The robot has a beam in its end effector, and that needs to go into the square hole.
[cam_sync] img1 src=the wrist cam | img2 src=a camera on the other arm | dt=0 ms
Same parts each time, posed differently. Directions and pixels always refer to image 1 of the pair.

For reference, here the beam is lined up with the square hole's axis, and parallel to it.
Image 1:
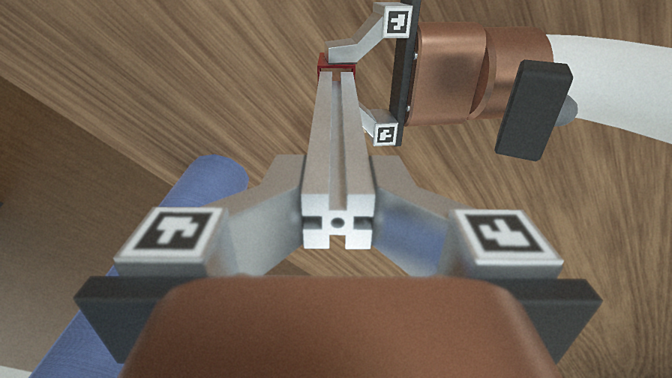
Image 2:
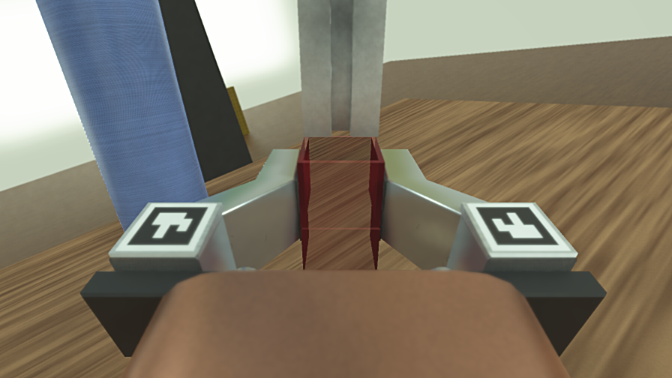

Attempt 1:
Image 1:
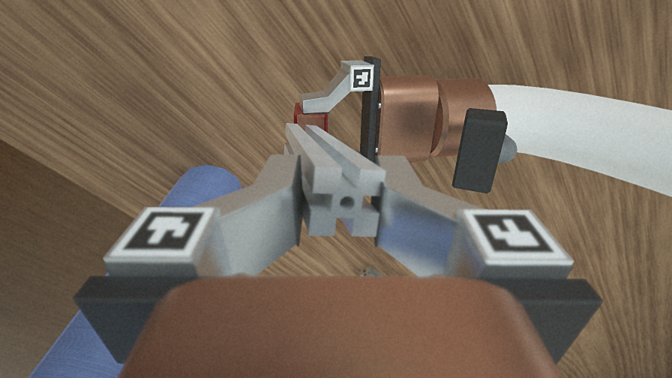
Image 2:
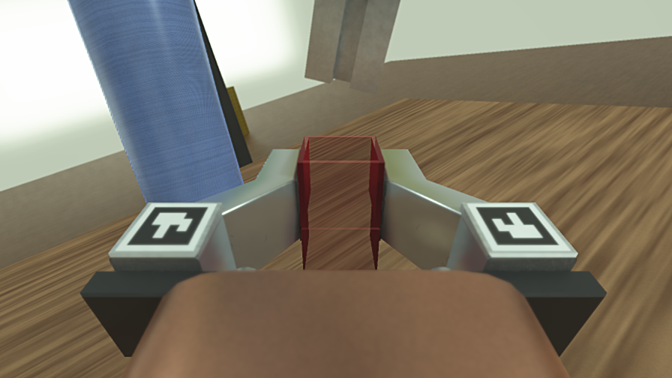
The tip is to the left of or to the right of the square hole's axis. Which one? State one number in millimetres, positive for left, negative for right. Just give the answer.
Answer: +7.5
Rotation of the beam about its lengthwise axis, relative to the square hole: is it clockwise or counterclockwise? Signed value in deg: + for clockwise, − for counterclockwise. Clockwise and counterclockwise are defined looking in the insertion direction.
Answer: +7.5
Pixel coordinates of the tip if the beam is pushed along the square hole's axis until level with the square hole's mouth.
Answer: x=300, y=130

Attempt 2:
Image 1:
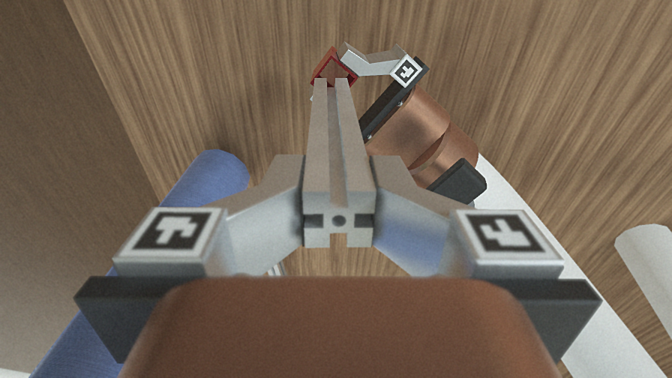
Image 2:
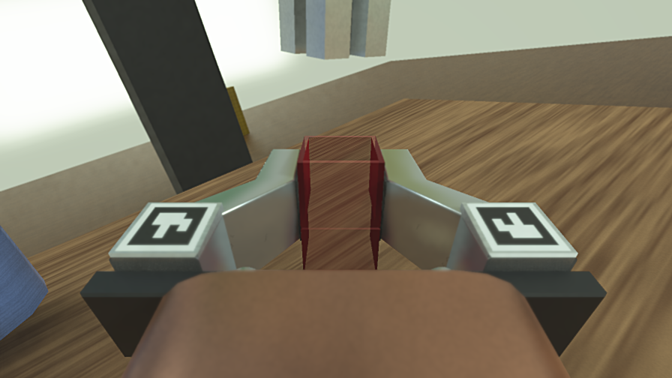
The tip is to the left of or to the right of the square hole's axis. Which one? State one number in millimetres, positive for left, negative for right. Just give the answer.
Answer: +1.5
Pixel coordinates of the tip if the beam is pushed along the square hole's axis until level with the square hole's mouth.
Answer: x=331, y=83

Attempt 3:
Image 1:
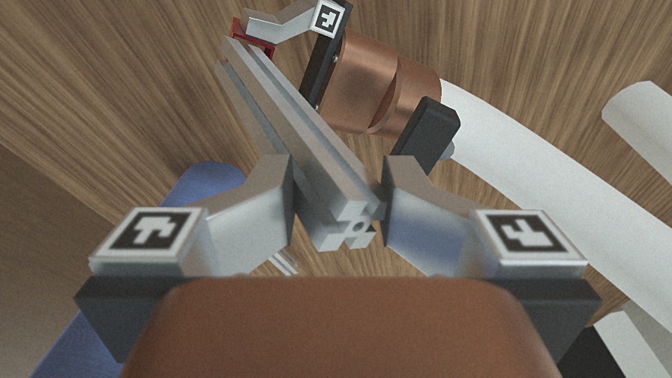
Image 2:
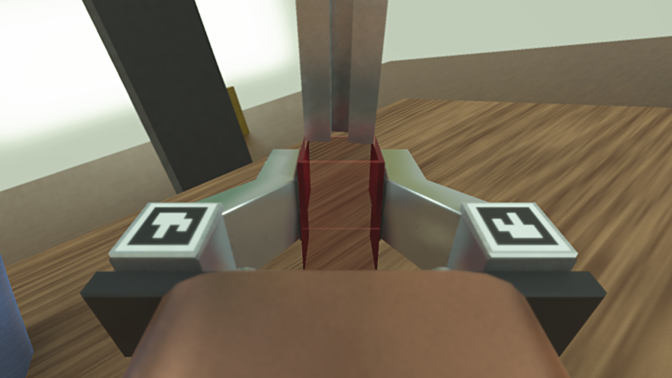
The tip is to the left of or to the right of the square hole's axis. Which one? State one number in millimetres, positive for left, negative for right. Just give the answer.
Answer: +6.5
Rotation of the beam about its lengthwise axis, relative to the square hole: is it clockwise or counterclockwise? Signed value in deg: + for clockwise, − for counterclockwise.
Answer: +3.8
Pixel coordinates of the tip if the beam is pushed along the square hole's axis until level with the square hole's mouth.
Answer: x=236, y=56
